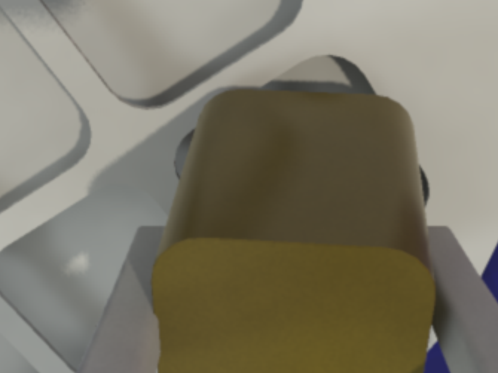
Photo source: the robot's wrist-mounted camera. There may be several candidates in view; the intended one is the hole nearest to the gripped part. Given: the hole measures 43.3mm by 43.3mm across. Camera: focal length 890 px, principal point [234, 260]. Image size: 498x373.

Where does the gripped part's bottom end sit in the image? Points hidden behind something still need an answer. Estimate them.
[302, 187]
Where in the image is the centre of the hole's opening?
[303, 179]
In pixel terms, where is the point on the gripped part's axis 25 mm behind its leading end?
[296, 257]
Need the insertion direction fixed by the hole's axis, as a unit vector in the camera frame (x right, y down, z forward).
[0.01, -0.52, 0.85]
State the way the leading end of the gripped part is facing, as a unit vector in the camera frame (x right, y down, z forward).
[0.10, -0.57, 0.81]
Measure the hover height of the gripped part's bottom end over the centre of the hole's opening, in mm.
4.7
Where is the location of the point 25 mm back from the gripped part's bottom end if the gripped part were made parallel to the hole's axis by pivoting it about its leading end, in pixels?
[310, 250]
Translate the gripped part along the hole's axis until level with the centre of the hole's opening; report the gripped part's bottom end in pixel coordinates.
[300, 177]
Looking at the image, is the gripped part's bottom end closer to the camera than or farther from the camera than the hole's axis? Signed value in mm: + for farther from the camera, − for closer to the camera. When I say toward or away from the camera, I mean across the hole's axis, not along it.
-0.6
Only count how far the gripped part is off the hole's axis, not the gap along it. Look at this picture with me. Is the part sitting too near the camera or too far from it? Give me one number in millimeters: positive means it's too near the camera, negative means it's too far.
+0.6 mm
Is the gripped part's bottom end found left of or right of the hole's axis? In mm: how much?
0.4 mm left
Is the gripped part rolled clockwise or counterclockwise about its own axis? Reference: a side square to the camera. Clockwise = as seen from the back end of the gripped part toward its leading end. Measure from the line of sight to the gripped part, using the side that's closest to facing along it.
Counterclockwise
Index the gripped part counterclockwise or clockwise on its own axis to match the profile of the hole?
Counterclockwise
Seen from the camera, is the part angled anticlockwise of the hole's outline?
No
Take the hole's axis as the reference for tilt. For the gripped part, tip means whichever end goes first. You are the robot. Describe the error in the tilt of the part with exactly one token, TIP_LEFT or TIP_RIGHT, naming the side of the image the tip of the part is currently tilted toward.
TIP_RIGHT
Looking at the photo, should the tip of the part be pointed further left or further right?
It should be pointed further left.
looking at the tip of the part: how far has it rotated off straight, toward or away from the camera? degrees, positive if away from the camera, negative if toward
-3°
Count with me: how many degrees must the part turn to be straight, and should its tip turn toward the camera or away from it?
3 degrees, away from the camera.
